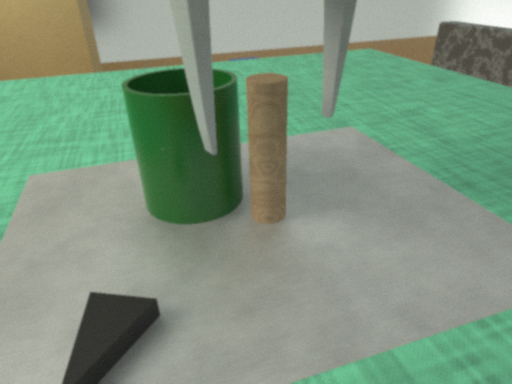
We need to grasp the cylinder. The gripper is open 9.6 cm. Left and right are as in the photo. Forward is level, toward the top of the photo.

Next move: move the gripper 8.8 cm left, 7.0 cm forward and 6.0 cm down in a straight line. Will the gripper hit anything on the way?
Yes.
